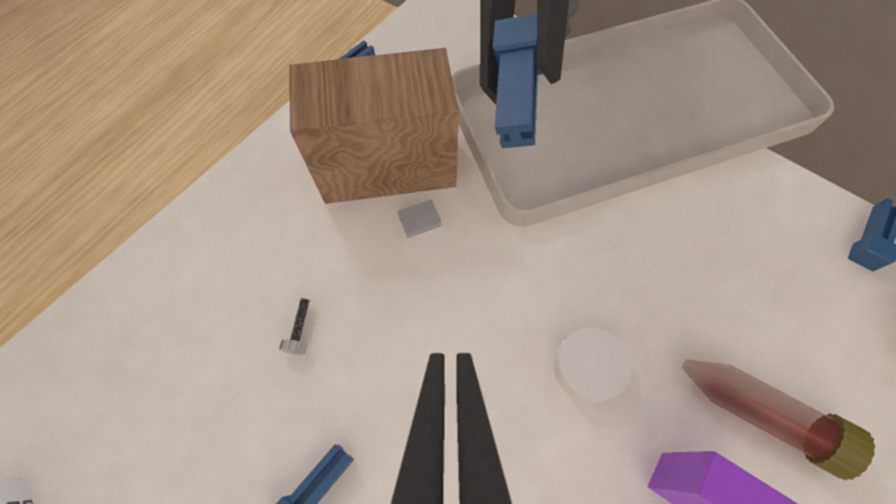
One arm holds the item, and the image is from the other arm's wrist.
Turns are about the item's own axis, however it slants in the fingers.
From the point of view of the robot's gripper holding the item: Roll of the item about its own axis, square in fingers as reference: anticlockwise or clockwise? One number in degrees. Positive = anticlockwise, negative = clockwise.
19
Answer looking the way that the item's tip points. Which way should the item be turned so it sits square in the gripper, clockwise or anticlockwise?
clockwise
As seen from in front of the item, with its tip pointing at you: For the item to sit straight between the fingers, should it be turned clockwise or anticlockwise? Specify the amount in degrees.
19° anticlockwise
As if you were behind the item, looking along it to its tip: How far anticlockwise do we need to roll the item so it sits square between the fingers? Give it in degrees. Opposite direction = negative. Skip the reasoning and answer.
-19
